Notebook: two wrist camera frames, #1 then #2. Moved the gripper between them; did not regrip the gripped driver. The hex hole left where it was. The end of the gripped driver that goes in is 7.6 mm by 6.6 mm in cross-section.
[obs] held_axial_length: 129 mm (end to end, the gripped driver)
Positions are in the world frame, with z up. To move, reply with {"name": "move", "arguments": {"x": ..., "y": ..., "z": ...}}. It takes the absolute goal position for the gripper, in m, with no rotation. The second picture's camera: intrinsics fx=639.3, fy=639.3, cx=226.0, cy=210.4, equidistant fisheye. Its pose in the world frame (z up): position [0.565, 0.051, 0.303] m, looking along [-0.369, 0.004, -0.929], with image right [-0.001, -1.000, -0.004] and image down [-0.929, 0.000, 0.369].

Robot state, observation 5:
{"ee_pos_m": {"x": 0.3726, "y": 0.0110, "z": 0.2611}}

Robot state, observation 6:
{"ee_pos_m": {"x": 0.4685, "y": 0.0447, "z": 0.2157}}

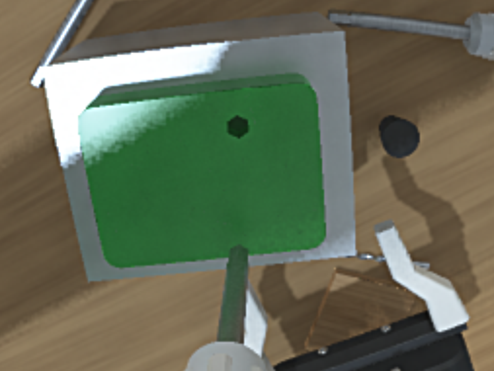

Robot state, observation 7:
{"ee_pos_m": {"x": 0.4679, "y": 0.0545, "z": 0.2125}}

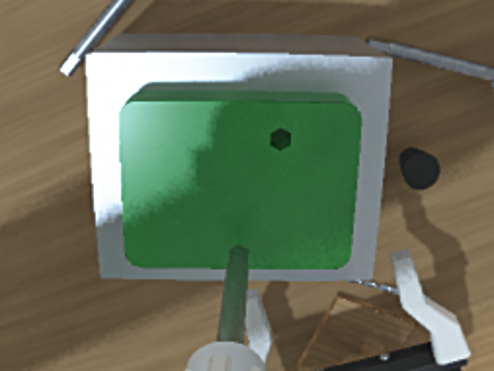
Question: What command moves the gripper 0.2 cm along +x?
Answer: {"name": "move", "arguments": {"x": 0.4699, "y": 0.0545, "z": 0.2125}}
